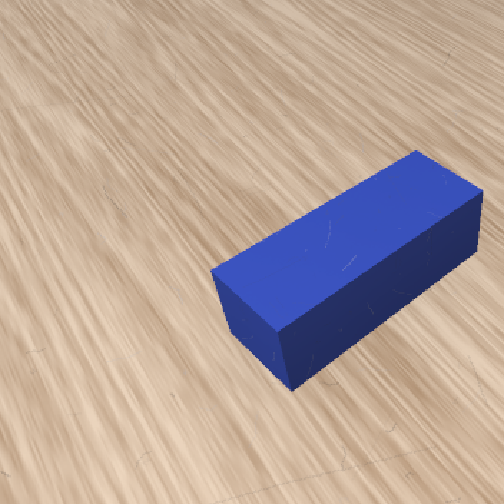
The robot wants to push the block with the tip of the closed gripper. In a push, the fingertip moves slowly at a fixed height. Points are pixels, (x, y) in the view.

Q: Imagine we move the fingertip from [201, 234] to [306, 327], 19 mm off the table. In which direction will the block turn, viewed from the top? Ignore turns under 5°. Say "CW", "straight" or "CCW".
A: CCW
